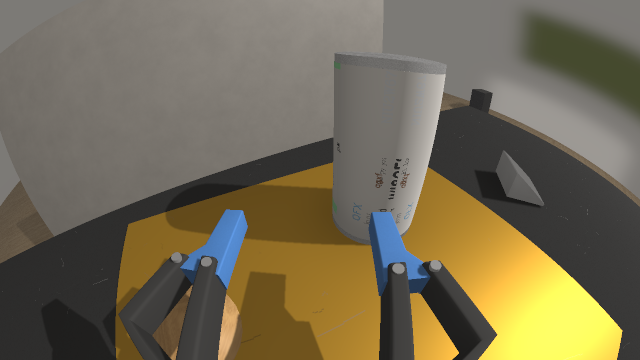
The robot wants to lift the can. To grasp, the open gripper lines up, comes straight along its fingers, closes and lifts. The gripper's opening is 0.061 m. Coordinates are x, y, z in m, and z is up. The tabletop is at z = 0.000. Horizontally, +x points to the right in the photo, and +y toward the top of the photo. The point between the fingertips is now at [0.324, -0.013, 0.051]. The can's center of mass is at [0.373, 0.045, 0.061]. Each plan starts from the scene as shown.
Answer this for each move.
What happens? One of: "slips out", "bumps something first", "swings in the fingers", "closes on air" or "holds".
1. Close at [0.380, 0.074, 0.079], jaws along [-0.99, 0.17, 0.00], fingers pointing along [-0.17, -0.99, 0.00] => slips out
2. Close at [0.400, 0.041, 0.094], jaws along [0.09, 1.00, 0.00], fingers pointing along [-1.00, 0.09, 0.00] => slips out
